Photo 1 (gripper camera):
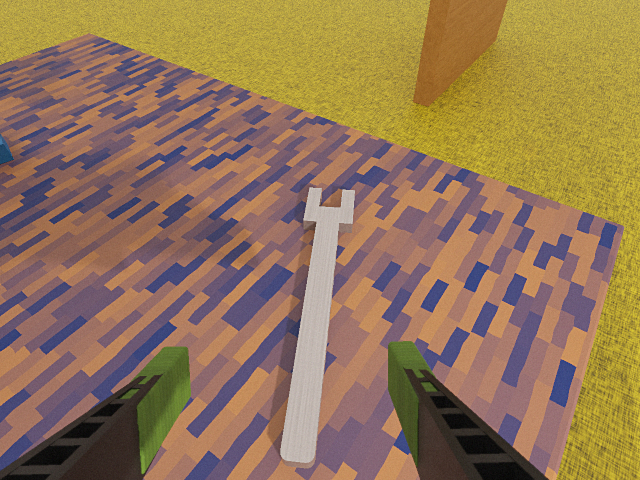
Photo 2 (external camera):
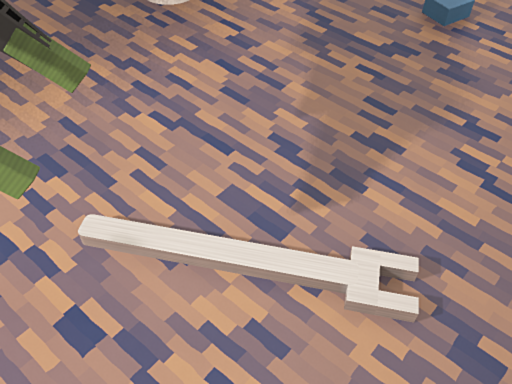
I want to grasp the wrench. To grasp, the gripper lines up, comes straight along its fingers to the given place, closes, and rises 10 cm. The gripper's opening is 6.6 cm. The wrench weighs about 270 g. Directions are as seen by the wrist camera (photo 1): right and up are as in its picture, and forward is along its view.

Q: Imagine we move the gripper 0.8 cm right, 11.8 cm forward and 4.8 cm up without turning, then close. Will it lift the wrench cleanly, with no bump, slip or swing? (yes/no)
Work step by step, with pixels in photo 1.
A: Open fingertips: [263, 233] and [369, 231]
Their height above the table: 3.4 cm
Way in: clear.
Between the pads: nothing. They close 2.4 cm to the side of it.
Answer: no
